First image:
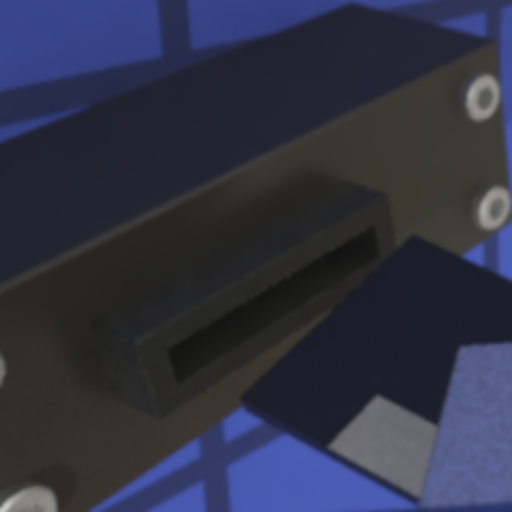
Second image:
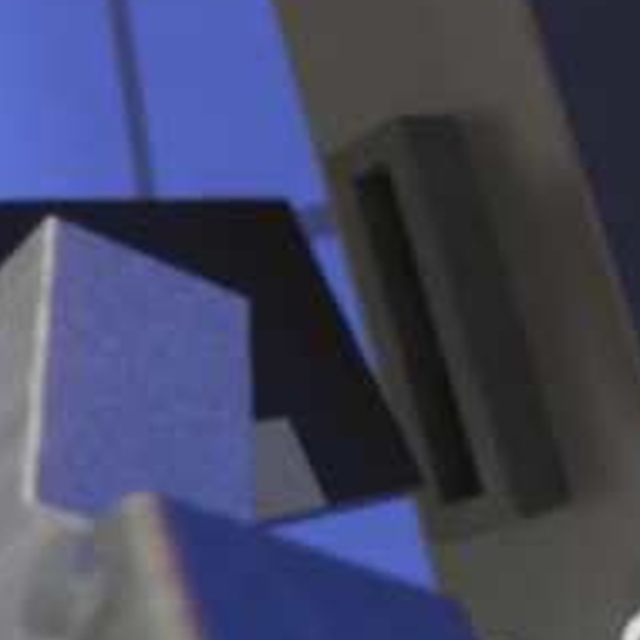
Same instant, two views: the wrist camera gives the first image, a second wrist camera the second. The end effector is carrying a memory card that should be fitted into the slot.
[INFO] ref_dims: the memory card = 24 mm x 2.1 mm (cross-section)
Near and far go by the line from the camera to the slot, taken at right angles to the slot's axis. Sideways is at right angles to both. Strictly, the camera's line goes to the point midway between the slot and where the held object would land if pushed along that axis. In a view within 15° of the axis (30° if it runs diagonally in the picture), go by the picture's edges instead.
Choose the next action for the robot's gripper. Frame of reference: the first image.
Tilt the memory card's tail end 4° toward the top of the picture and 6° nearer to the camera, pivoting on its leading end. Turn it 14° clockwise, as seen from its tail end. Then push it straight in.

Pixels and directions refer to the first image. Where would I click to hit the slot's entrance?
(285, 298)

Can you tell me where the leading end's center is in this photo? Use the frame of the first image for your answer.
(332, 316)

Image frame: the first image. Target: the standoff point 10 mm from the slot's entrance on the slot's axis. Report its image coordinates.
(357, 328)

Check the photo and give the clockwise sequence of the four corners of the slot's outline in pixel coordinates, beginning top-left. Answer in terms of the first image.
(168, 350), (376, 224), (381, 256), (178, 385)

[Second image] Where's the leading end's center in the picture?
(347, 342)

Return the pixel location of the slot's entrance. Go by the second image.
(413, 329)

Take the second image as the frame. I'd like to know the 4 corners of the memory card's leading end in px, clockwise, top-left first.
(272, 212), (289, 197), (428, 483), (408, 497)

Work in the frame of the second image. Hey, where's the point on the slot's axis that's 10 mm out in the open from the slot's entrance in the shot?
(317, 345)

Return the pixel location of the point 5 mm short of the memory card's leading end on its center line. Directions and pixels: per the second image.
(302, 347)

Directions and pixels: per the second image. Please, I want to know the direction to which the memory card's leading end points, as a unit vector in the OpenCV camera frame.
[0.58, 0.08, 0.81]

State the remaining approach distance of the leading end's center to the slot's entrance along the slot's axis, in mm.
7 mm

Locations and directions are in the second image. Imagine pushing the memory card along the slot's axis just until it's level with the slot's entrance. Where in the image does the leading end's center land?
(411, 331)

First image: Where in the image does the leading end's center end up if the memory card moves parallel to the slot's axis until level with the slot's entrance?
(284, 296)

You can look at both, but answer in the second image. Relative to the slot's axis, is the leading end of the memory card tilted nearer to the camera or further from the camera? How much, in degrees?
further, 7°
